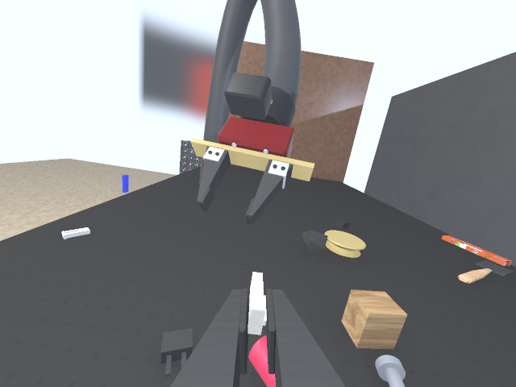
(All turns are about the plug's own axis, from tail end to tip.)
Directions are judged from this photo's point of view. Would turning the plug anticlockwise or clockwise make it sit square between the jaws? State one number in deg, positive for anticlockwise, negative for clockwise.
8.7
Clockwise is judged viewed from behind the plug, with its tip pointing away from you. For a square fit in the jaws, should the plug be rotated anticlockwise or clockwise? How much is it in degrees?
anticlockwise, 8.7°
